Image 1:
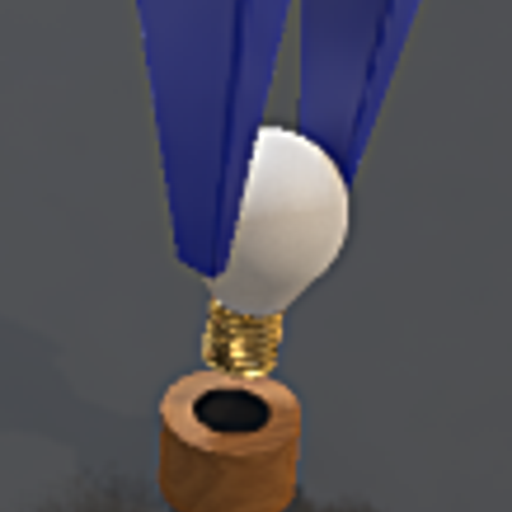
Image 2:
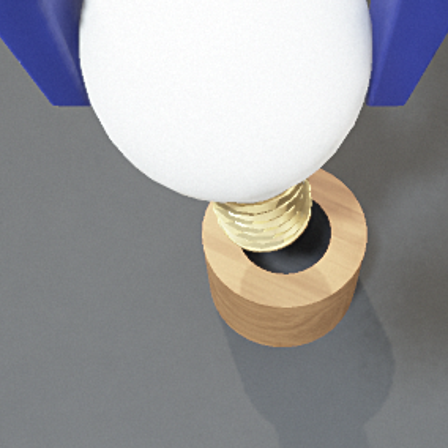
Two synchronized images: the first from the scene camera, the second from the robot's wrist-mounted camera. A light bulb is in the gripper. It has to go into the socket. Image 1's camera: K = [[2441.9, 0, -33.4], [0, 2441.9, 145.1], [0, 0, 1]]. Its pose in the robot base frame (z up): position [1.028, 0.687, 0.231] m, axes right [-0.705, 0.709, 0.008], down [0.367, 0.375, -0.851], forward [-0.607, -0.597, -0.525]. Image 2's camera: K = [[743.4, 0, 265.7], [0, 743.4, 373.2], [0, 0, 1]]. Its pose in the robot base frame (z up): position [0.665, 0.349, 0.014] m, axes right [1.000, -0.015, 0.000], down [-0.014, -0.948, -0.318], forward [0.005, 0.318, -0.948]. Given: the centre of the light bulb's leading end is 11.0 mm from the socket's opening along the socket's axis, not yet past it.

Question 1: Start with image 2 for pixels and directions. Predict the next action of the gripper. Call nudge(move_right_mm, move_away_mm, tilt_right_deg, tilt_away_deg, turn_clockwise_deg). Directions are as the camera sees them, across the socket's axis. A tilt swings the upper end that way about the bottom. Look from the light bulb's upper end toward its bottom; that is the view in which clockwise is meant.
nudge(3.6, 2.3, 7, 0, 0)
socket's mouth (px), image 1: (231, 410)
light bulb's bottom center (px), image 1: (237, 360)
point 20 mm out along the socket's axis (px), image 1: (237, 339)
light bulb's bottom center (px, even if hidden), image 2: (265, 211)
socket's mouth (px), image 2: (284, 231)
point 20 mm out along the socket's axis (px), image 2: (287, 171)
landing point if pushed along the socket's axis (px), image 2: (265, 242)
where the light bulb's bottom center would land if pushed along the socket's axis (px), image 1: (234, 399)
